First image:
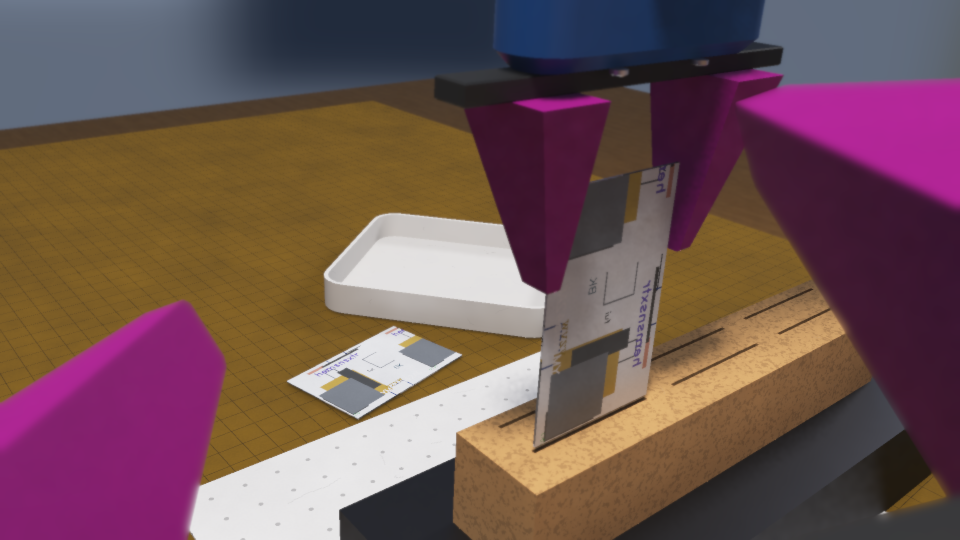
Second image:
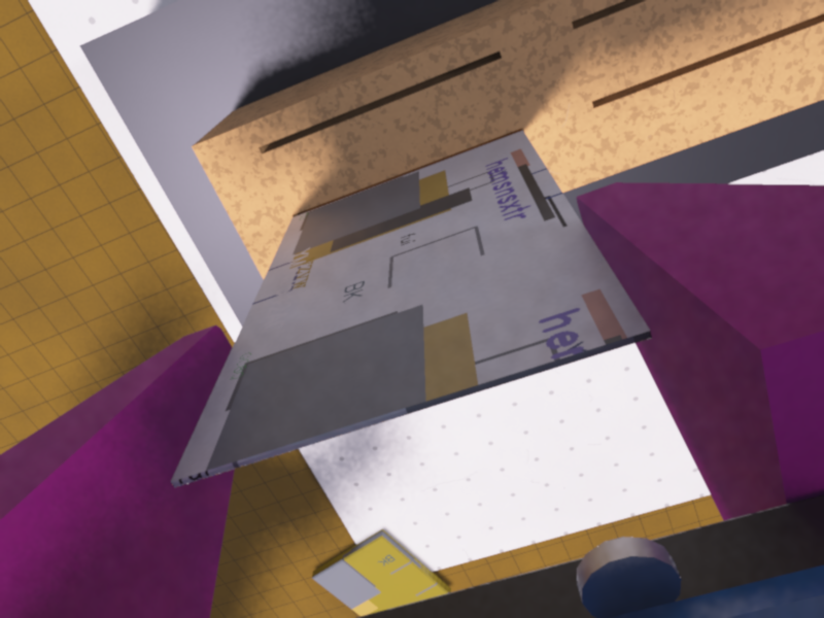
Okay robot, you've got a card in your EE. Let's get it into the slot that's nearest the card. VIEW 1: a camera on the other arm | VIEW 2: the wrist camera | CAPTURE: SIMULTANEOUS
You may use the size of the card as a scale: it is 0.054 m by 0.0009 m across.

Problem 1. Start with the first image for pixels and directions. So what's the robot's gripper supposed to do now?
It's lined up and straight, so guide it straight in.
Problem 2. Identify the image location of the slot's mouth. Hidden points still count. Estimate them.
[592, 423]
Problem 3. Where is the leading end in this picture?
[592, 419]
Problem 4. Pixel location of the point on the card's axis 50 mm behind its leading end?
[608, 285]
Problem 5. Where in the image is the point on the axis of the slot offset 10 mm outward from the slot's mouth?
[595, 398]
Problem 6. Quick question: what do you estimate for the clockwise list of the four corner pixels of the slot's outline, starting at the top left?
[533, 449], [642, 397], [645, 399], [536, 452]
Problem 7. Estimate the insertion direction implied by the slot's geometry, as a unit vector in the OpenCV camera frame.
[-0.04, 0.92, 0.40]
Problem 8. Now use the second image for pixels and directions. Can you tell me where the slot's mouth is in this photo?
[405, 175]
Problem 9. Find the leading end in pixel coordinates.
[404, 177]
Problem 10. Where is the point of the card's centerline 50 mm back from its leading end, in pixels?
[401, 272]
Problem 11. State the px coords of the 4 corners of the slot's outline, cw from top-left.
[295, 214], [519, 128], [521, 135], [298, 220]
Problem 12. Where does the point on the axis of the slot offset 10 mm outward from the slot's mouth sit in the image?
[404, 189]
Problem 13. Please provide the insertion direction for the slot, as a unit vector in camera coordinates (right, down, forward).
[0.00, -0.47, 0.88]
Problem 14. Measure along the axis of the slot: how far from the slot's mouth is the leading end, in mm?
1.5 mm
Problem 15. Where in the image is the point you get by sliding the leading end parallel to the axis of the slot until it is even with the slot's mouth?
[404, 175]
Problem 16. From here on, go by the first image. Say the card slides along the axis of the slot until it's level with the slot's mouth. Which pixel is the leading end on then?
[592, 423]
